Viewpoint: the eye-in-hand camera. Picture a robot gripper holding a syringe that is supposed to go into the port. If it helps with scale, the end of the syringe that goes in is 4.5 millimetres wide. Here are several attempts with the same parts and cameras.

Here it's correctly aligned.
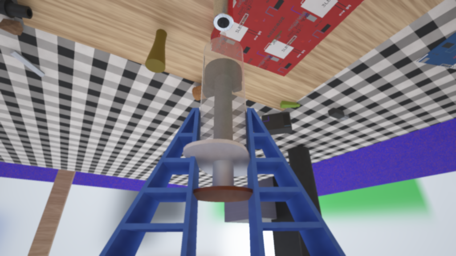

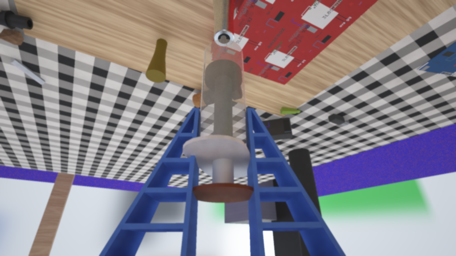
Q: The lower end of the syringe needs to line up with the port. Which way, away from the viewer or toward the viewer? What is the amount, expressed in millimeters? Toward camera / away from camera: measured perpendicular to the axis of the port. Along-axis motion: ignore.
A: 2.3 mm away

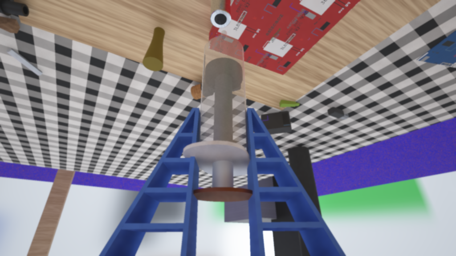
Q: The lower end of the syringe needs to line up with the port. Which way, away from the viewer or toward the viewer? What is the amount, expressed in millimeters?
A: 1.1 mm toward
